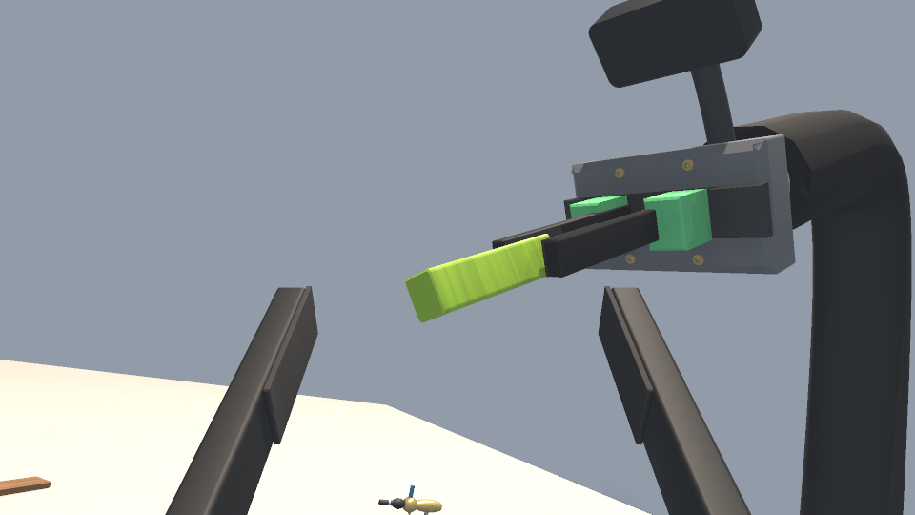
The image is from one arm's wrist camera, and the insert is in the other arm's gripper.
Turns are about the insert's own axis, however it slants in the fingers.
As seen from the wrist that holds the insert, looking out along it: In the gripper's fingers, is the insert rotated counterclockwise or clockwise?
Clockwise
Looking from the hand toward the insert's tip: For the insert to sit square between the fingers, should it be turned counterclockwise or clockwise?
Counterclockwise
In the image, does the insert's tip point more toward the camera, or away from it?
Toward
